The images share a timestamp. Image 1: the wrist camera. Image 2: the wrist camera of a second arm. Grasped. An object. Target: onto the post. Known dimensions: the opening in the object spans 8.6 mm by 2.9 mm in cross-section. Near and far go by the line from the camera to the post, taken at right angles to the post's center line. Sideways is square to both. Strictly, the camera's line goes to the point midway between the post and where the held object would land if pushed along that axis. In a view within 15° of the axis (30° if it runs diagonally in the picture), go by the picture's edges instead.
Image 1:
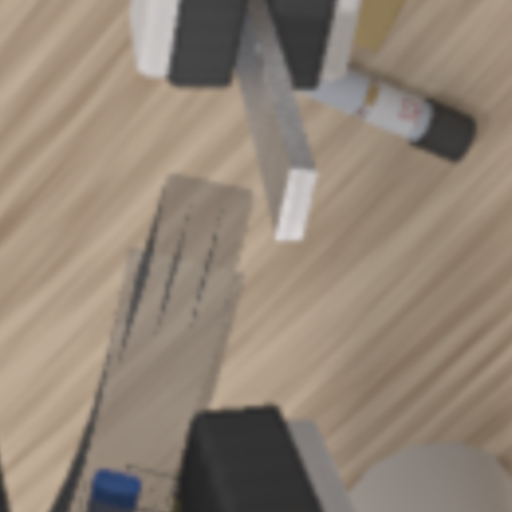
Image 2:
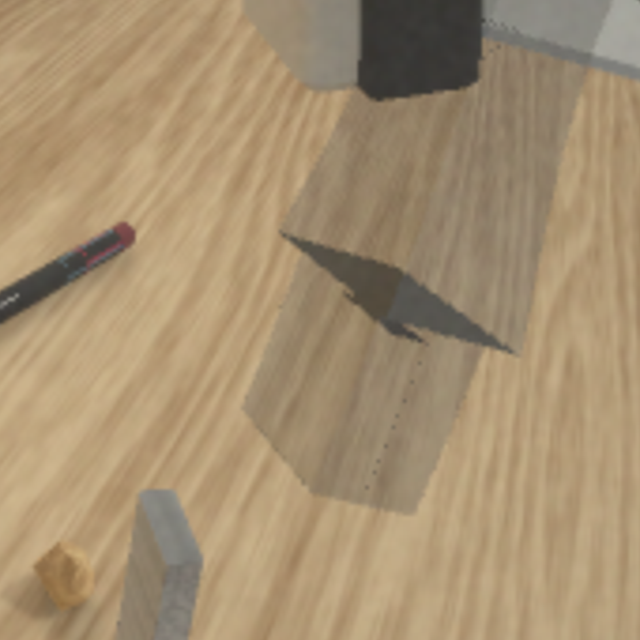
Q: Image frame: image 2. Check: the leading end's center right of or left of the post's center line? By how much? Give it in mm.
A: right, 9.2 mm
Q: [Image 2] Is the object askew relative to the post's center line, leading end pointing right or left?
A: left
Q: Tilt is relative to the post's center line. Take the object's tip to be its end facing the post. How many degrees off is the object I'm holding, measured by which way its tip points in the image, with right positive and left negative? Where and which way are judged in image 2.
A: -11.9°
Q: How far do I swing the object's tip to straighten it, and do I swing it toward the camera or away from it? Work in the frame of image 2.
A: 15.2°, away from the camera
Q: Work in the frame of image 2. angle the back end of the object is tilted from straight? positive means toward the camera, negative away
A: -15.2°
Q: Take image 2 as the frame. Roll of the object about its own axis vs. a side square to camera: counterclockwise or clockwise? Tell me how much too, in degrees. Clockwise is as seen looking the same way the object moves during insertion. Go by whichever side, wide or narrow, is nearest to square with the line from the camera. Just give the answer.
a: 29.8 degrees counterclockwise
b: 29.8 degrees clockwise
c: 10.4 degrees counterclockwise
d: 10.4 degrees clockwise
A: a
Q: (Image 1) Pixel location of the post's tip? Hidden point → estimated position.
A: (296, 205)
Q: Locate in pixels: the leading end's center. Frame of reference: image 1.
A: (201, 231)
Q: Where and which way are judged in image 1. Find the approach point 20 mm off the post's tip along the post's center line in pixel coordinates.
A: (331, 350)
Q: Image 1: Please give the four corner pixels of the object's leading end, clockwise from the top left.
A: (168, 168), (256, 188), (231, 289), (149, 270)
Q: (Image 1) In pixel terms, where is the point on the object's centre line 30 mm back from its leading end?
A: (118, 496)
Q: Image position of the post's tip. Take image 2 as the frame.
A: (170, 525)
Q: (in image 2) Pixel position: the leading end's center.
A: (323, 462)
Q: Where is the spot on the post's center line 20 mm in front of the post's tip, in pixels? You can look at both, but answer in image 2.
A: (211, 248)
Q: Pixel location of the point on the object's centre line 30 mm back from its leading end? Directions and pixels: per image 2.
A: (487, 19)
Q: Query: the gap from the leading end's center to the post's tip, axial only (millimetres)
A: 4.6 mm
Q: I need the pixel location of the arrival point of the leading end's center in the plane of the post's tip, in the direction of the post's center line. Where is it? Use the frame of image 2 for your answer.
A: (311, 520)
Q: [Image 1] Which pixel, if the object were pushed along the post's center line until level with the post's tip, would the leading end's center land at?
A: (196, 200)
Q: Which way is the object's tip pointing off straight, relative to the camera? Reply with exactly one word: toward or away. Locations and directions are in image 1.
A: toward
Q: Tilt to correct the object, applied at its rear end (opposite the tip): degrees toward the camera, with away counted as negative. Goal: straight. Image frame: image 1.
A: 3.4°
